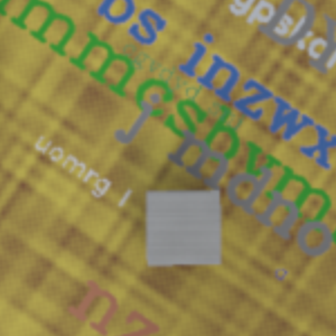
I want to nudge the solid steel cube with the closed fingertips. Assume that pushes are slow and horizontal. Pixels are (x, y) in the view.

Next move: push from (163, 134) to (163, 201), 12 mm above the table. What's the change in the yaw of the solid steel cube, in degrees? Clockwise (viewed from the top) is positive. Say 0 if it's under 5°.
-22
